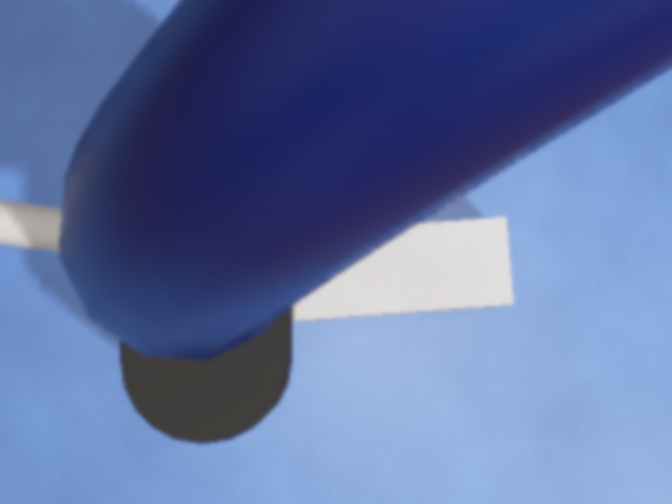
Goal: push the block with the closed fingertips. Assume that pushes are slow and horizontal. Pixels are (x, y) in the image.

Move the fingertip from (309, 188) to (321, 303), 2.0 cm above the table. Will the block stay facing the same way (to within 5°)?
No.
